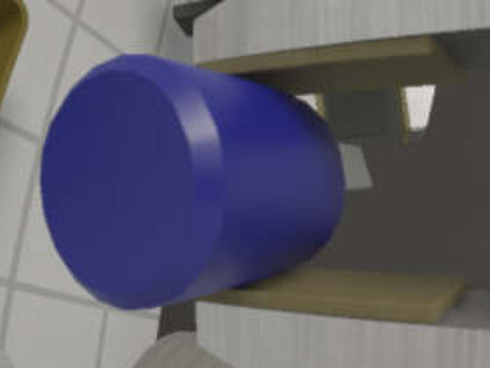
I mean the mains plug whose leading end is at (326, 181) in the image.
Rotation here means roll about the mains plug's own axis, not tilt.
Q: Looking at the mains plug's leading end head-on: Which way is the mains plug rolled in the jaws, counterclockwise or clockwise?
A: Clockwise
